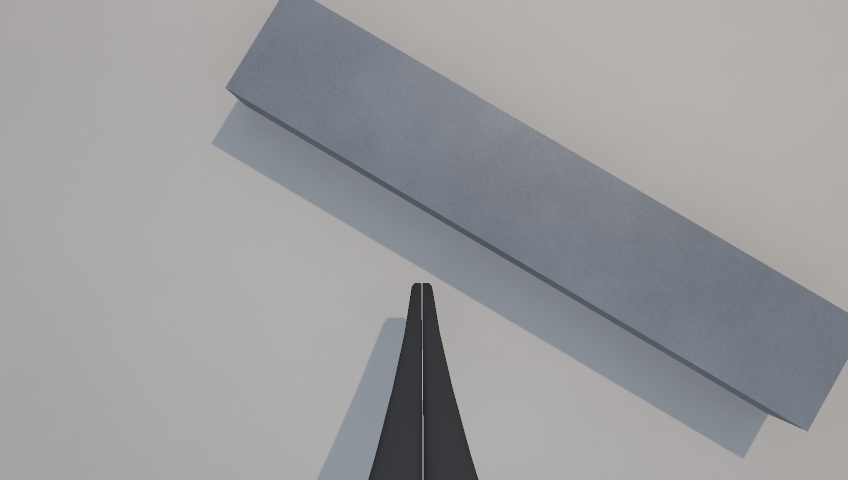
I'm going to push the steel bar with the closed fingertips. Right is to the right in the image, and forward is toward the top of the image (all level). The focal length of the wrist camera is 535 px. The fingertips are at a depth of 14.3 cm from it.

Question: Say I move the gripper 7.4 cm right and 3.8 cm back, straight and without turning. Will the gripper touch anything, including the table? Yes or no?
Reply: No

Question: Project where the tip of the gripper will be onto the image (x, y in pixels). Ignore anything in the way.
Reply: (700, 435)
